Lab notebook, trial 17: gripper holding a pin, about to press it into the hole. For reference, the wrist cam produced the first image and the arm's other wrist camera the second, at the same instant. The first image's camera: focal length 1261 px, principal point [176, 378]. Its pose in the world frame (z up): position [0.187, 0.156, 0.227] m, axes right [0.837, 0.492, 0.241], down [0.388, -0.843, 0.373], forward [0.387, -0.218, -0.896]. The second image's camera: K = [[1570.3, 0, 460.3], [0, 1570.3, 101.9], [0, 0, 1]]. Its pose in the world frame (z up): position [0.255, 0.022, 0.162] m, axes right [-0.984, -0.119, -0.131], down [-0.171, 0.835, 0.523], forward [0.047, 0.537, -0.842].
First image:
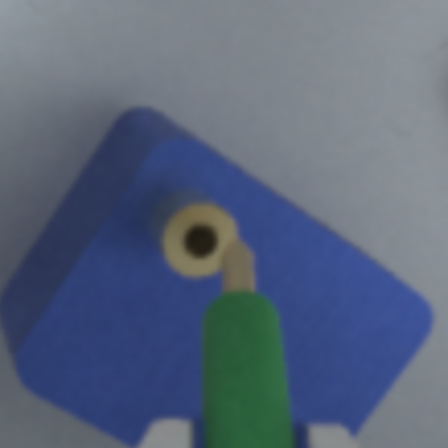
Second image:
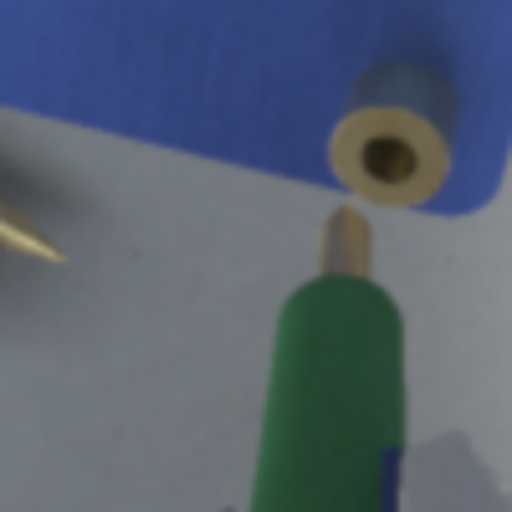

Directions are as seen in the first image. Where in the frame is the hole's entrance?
[200, 241]

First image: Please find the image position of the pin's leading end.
[235, 238]

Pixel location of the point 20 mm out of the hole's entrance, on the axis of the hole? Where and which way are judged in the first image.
[231, 273]

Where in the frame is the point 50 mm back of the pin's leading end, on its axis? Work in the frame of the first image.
[244, 380]

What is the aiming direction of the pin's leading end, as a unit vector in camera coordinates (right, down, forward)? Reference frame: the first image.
[0.01, -0.51, 0.86]

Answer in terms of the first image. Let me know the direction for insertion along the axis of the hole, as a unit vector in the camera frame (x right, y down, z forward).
[-0.24, -0.37, 0.90]

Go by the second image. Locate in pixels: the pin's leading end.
[347, 204]

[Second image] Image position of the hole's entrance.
[388, 159]

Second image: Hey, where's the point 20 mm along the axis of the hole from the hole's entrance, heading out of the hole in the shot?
[357, 262]

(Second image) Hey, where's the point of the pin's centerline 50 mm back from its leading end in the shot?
[334, 421]

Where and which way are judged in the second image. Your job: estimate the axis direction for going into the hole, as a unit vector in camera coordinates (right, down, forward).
[0.13, -0.52, 0.84]

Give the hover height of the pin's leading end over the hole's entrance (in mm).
4.8 mm

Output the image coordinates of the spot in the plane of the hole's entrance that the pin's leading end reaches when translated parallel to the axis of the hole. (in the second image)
[355, 181]

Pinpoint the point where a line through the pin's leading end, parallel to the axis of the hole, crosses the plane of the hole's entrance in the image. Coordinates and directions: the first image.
[227, 231]

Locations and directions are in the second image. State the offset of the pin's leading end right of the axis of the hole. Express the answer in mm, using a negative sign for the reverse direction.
-3.0

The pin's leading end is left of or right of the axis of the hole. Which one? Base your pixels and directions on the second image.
Left

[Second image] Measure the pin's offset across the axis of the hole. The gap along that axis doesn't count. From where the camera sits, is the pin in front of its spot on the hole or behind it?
behind

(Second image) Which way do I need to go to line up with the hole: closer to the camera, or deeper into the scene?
Closer to the camera.

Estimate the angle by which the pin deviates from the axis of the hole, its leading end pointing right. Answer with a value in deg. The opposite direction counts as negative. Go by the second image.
-6

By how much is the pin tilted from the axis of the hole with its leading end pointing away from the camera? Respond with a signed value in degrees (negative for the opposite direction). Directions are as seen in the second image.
16

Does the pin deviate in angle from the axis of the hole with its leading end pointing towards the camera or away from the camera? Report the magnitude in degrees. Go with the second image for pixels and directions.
Away, 16 degrees
